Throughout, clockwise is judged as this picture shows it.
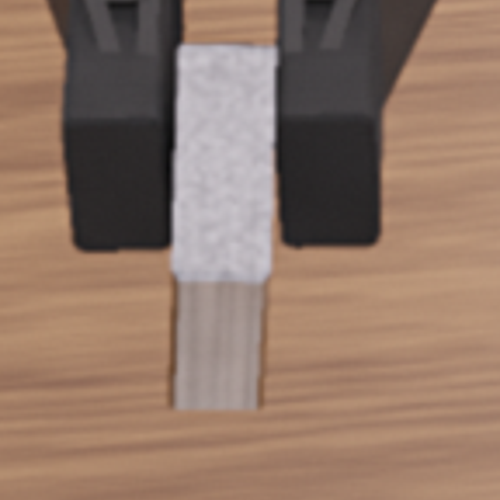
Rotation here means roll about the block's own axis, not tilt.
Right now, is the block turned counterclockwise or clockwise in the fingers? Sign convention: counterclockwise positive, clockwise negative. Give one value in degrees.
-5
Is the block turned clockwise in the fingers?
Yes
